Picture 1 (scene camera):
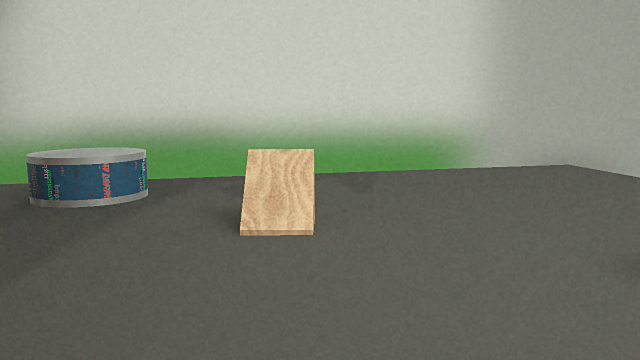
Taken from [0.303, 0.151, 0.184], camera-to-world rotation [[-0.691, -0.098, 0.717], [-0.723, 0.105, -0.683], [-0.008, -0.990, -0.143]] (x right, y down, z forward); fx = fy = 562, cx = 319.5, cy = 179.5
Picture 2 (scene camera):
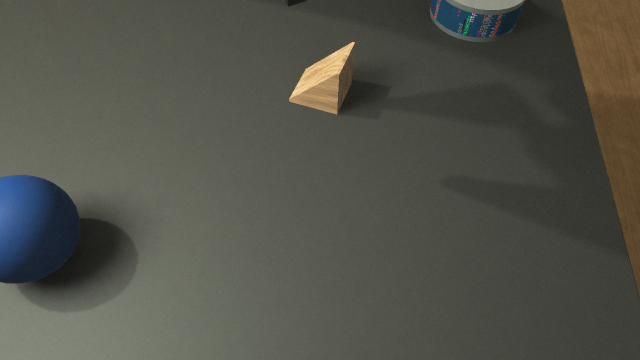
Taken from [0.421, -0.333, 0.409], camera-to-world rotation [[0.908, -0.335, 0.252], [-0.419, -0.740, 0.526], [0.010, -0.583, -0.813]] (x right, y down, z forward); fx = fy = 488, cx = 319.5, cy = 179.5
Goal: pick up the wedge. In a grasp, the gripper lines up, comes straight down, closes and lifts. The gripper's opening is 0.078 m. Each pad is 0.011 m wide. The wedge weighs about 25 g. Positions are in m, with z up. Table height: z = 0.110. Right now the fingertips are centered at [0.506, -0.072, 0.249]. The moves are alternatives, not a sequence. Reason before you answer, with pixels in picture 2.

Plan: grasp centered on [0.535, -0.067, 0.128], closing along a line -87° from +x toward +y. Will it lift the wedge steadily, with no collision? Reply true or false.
Open fingertips: [285, 62] and [329, 123]
Their height above the table: 0.018 m
Way in: clear.
The fingers overlap it by 0.008 m from their tips.
They meet a corner or a slope.
That's too steep for friction to hold.
Answer: false

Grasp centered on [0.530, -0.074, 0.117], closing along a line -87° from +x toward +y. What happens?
Open fingertips: [283, 79] and [326, 141]
Their height above the table: 0.007 m
Way in: clear.
The fingers overlap it by 0.011 m from their tips.
They meet a corner or a slope.
That's too steep for friction to hold.
Answer: It slips out of the fingers as they lift.
